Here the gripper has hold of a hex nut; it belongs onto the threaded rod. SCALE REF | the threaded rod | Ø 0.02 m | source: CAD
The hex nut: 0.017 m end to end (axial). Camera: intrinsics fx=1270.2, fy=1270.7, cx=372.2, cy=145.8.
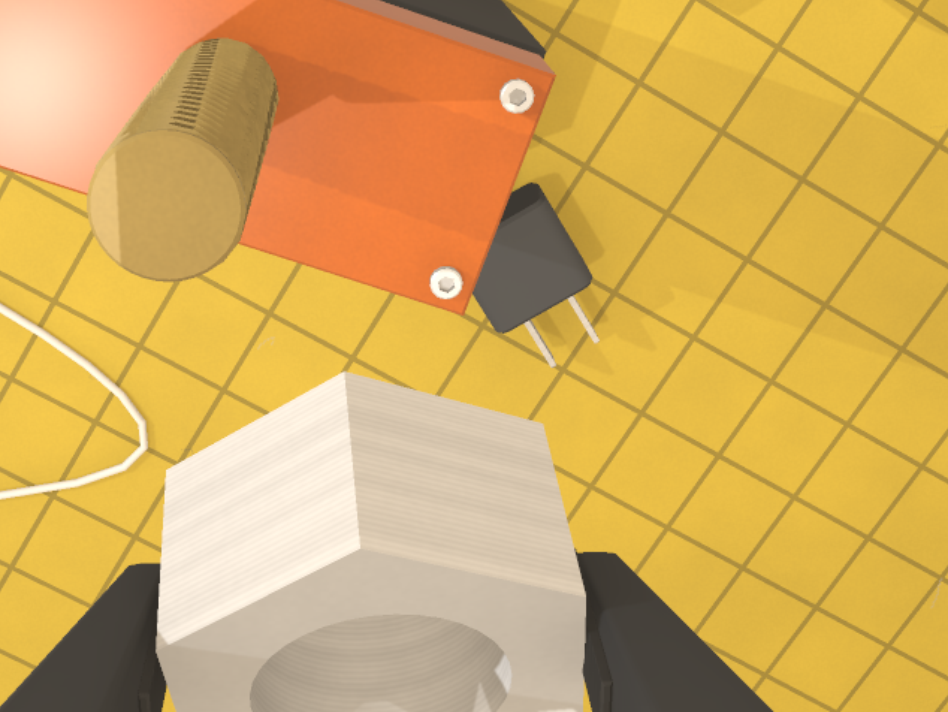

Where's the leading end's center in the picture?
(364,512)
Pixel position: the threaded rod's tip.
(165,208)
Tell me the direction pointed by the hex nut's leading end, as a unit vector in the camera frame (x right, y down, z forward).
[-0.08, -0.60, 0.80]
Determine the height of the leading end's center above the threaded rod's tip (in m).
0.0457
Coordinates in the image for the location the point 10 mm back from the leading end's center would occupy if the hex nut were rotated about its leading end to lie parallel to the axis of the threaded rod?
(365,576)
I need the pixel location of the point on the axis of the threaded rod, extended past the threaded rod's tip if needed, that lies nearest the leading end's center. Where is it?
(90,362)
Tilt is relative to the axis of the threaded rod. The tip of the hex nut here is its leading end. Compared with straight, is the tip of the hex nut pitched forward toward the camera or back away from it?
The tip is pitched forward toward the camera.
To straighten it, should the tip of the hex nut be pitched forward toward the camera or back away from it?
The tip should be pitched back away from the camera.
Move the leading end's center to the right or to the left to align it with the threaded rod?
left
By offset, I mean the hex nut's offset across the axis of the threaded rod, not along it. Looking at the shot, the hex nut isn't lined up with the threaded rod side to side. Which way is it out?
Right
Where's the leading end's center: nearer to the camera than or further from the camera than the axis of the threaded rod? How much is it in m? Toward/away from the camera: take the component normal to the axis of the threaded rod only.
0.0094 m further
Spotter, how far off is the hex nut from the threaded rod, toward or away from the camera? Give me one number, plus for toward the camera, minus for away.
-9.4 mm
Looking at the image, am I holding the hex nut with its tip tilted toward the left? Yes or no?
Yes
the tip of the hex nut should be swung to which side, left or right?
right
